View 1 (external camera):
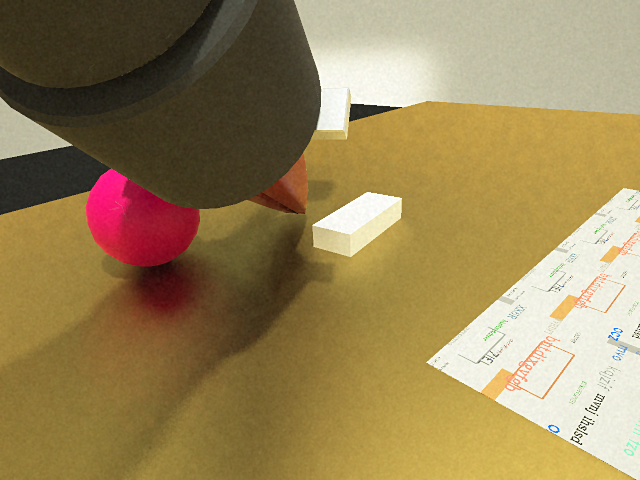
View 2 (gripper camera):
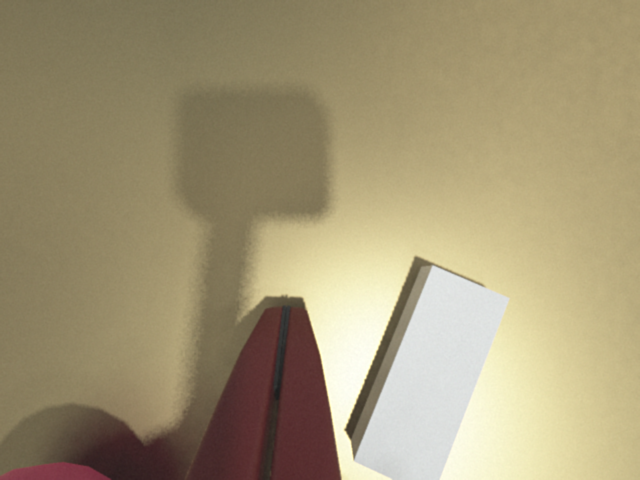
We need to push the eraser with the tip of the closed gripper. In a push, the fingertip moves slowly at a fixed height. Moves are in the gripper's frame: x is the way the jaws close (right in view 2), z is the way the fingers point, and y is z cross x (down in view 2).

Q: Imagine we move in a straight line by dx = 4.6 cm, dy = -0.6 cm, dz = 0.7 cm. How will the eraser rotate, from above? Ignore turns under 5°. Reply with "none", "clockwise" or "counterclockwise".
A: clockwise

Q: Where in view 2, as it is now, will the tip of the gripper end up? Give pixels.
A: (456, 283)

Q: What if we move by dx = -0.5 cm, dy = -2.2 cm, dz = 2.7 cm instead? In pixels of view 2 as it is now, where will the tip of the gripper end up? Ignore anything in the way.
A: (272, 189)
